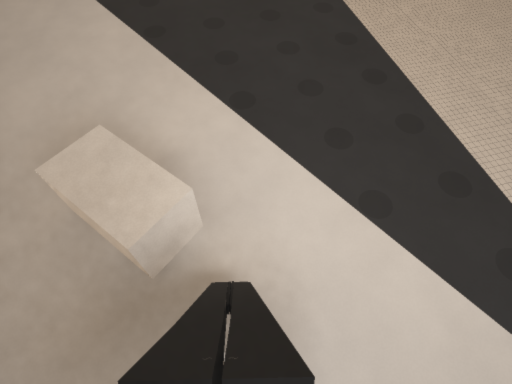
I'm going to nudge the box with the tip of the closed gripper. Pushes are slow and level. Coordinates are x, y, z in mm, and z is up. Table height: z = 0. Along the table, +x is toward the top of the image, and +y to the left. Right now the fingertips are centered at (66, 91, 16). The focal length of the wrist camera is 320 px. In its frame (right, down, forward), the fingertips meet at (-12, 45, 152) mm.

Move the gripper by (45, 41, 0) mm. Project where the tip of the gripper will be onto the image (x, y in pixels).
(159, 204)

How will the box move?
It slides, and turns counterclockwise by about 10° (seen from above).

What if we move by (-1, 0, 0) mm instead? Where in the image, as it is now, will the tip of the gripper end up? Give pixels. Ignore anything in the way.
(231, 288)

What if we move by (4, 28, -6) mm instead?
(176, 281)
